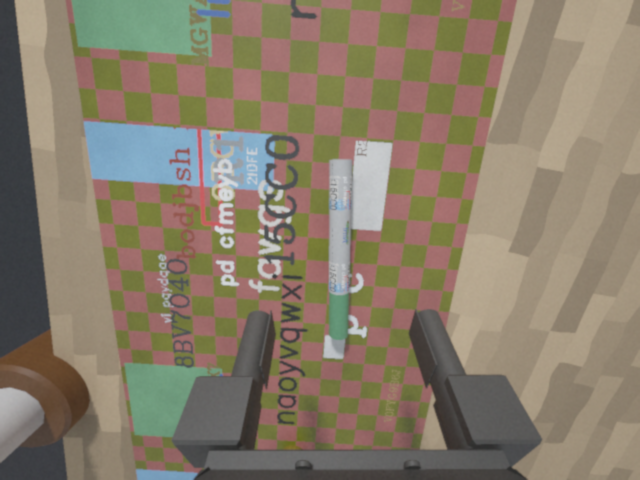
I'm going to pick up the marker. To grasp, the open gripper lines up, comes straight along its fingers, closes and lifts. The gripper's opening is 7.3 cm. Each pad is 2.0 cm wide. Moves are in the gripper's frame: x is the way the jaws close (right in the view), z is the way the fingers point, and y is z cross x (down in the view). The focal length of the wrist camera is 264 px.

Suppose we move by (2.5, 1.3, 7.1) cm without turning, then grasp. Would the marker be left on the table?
No.
